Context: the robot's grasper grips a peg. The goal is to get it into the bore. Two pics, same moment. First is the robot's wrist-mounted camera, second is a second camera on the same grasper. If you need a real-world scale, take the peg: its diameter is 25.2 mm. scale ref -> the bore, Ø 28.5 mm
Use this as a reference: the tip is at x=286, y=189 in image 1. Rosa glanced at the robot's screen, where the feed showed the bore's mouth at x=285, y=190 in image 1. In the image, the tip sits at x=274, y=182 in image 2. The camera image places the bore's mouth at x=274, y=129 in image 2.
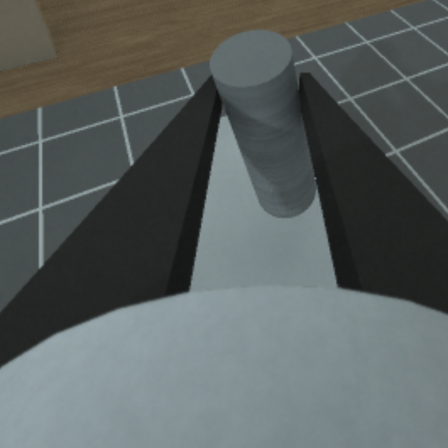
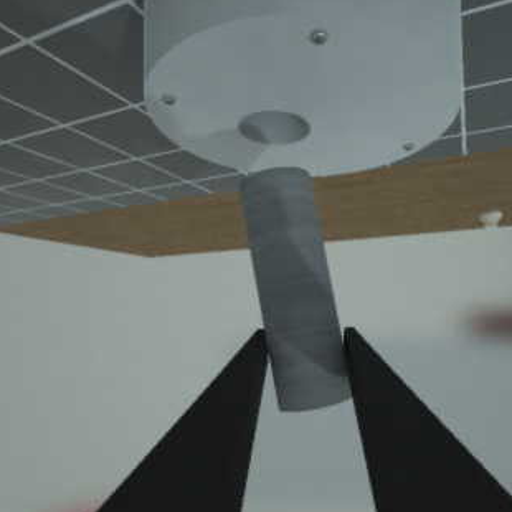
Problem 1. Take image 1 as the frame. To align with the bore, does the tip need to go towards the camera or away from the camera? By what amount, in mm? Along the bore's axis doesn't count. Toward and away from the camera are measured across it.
16.7 mm away

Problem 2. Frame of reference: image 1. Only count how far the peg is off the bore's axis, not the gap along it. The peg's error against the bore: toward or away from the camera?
Toward

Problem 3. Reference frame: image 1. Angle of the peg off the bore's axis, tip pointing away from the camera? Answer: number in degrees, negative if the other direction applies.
3

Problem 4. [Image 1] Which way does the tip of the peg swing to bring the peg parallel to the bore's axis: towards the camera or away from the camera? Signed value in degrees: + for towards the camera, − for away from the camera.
3

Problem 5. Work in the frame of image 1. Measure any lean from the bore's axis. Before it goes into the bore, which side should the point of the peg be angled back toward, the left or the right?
It should be angled back toward the left.
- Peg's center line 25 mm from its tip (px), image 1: x=276, y=154
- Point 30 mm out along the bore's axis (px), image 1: x=286, y=151
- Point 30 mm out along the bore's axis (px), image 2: x=275, y=204
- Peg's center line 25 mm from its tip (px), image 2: x=287, y=252
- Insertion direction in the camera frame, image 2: [-0.02, -1.00, 0.04]
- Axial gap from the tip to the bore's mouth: 26.9 mm
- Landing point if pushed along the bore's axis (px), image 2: x=273, y=107
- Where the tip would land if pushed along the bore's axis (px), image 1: x=284, y=222

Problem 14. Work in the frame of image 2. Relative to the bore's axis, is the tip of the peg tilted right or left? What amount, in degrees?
10° left
